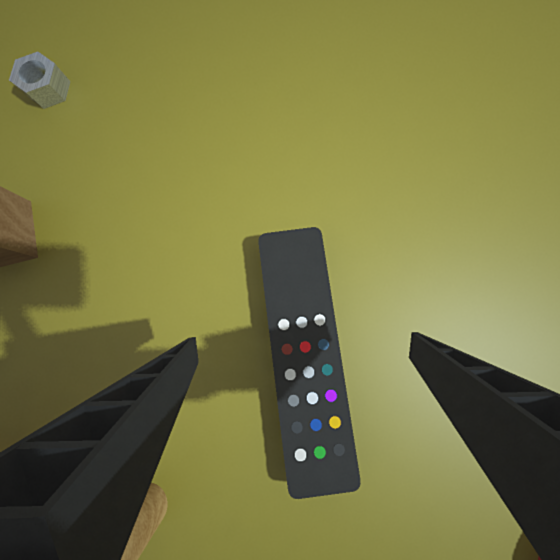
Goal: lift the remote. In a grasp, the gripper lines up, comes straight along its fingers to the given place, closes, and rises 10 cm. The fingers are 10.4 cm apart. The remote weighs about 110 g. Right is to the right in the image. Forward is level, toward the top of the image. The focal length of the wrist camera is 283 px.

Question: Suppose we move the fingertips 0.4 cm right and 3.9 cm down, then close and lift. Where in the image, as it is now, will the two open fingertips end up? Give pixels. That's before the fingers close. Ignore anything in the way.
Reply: [222, 344] and [388, 340]

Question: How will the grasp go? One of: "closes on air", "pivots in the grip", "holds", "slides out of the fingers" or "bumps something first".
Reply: closes on air

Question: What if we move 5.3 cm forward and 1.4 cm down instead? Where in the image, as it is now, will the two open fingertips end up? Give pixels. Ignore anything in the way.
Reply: [209, 251] and [392, 247]

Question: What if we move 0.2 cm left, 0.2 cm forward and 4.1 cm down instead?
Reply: [213, 341] and [377, 337]
